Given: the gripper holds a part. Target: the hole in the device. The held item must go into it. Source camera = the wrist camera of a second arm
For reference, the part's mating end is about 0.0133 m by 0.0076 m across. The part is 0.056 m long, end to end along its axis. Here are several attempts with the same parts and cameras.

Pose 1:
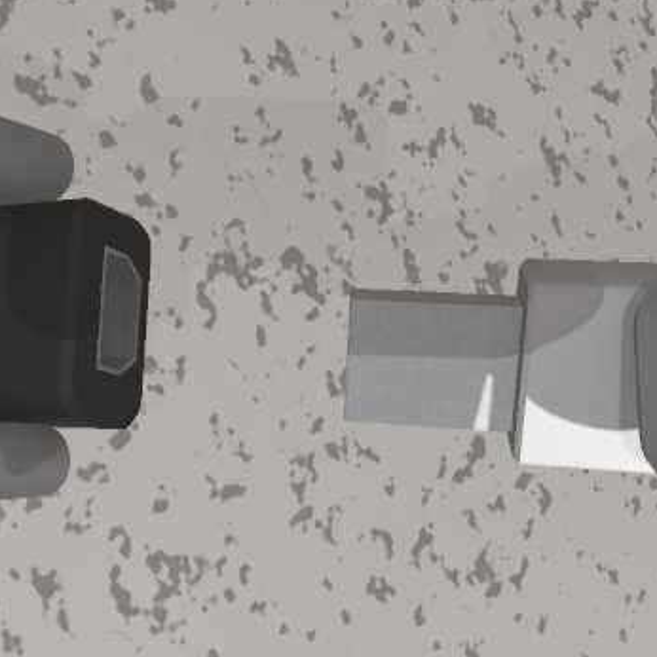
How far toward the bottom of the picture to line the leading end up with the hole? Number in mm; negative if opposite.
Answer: -4.8
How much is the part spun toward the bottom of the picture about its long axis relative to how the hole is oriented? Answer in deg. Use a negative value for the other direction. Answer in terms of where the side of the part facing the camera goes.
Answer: 26
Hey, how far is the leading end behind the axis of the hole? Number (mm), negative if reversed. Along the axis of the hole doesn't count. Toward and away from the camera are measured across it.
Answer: -3.3
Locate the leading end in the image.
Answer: (347, 350)
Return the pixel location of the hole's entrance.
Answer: (119, 313)
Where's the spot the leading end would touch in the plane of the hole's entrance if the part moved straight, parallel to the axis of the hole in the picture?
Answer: (106, 354)

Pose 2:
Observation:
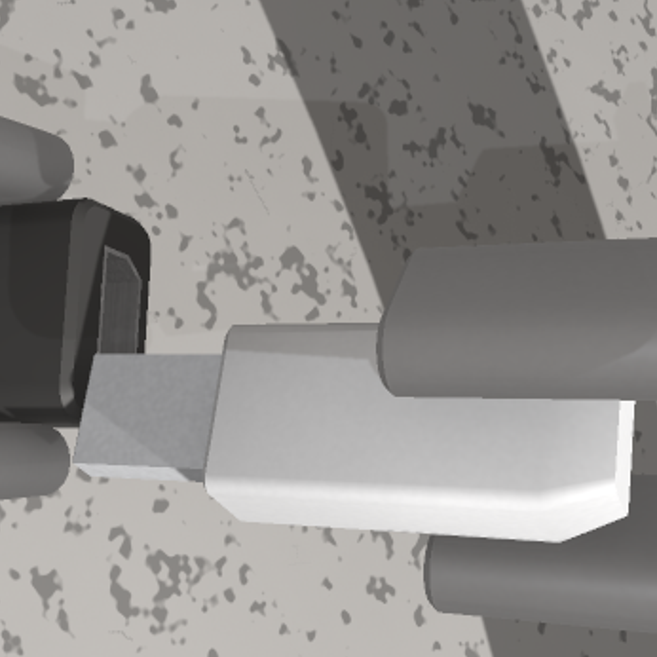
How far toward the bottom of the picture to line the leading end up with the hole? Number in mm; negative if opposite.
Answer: -12.6
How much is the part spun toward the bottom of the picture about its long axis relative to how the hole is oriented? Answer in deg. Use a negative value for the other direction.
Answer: -15
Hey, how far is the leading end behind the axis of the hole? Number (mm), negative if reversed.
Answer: -7.7
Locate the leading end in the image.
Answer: (96, 419)
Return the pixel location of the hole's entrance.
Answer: (119, 313)
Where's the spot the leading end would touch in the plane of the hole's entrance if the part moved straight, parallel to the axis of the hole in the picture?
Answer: (87, 419)
